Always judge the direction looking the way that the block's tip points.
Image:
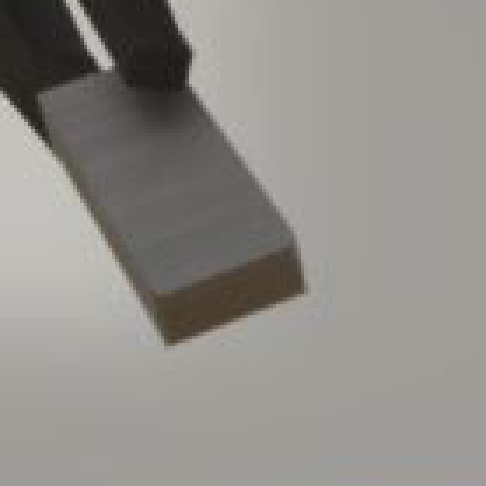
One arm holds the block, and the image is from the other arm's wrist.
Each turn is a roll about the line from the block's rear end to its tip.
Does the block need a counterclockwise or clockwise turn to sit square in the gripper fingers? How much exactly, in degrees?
counterclockwise, 25.6 degrees
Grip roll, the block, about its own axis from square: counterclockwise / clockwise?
clockwise
